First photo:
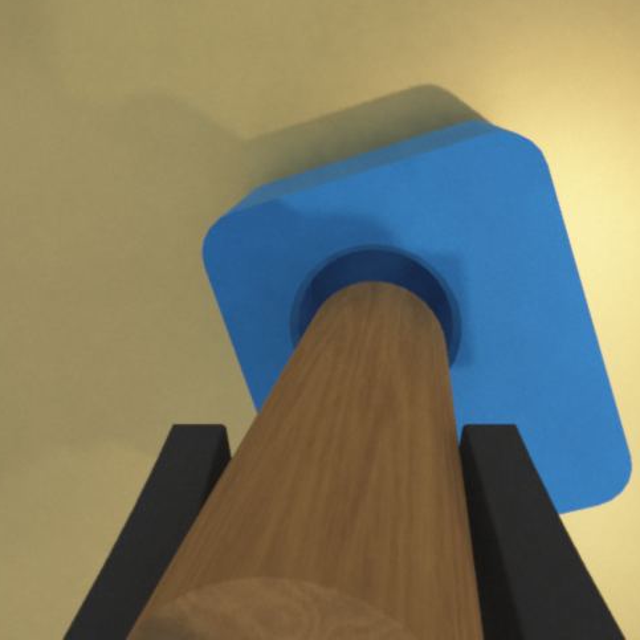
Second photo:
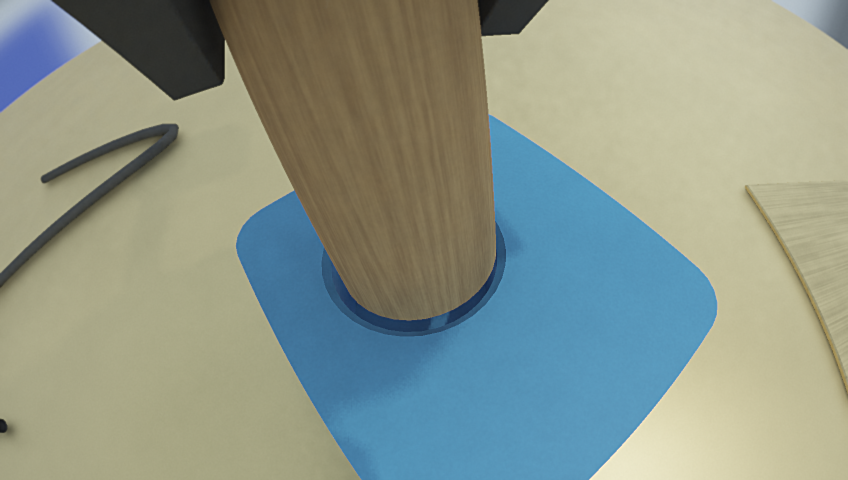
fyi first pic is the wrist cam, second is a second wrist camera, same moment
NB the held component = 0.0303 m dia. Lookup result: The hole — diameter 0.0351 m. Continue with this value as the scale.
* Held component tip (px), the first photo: (375, 350)
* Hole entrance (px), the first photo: (374, 327)
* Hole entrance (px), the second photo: (412, 250)
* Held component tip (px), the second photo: (416, 251)
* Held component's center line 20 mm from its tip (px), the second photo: (393, 169)
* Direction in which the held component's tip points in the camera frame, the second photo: [0.16, 0.66, 0.74]
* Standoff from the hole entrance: 4 mm
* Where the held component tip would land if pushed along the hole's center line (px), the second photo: (418, 262)
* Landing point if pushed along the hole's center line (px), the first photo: (375, 342)
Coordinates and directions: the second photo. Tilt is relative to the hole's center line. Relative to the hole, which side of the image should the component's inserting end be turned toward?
Left
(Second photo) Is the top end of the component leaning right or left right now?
Left
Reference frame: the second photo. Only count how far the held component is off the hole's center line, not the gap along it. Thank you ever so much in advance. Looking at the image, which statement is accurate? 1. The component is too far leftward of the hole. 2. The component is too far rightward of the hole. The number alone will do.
2
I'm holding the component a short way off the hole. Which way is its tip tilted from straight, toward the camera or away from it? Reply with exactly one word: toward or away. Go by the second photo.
toward
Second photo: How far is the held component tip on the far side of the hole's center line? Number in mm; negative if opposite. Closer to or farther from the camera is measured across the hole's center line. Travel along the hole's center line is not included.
-3
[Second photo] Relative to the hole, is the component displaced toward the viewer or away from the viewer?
Toward the viewer
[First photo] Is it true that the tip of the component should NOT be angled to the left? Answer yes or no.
no
